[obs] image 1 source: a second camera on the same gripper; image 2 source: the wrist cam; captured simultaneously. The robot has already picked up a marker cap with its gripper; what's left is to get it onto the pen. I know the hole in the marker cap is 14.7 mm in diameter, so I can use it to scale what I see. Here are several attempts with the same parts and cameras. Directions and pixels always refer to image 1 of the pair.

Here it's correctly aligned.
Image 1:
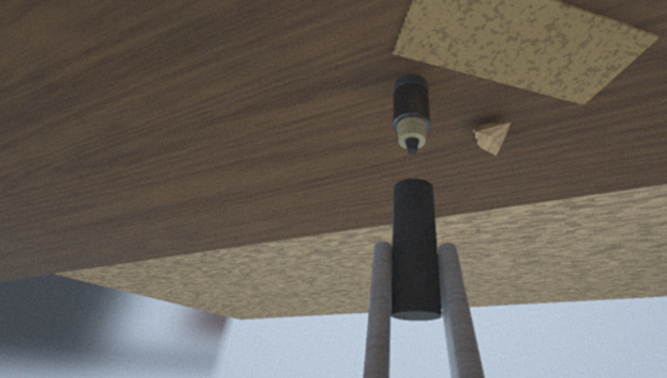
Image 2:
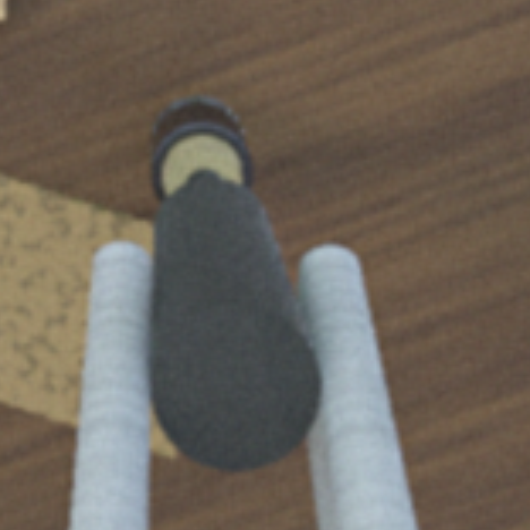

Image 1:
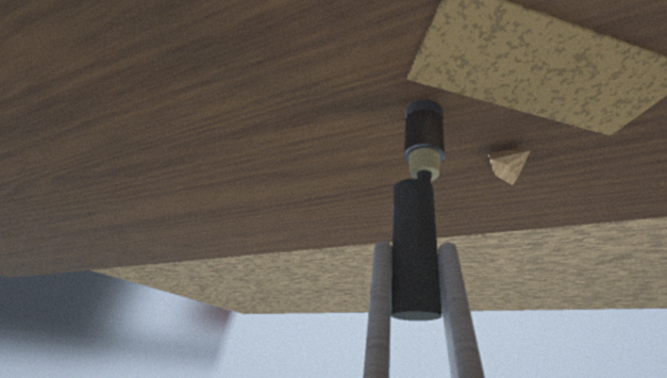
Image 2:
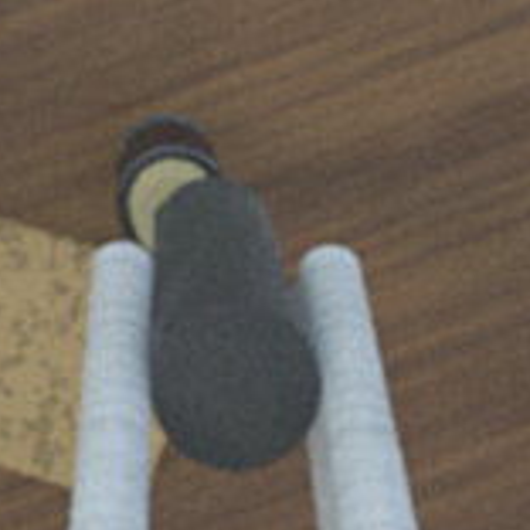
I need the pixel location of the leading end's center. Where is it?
(413, 188)

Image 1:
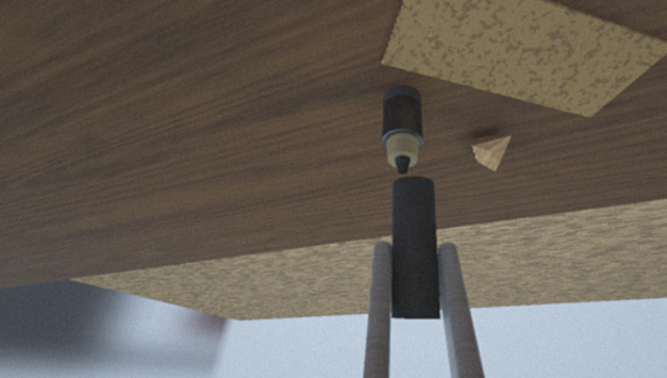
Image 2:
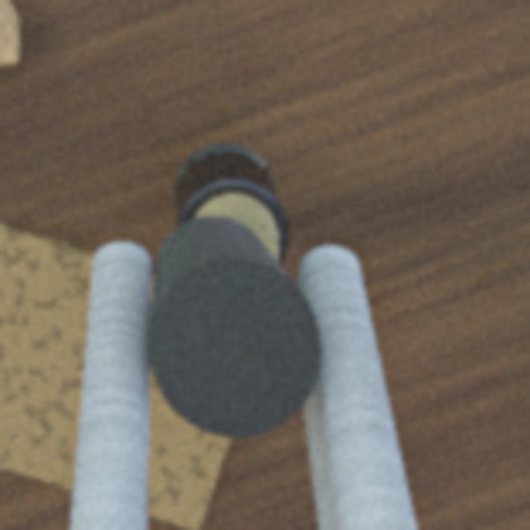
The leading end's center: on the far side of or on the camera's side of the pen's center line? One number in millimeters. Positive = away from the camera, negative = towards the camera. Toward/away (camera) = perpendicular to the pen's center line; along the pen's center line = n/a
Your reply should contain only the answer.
+0.7
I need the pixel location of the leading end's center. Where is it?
(413, 183)
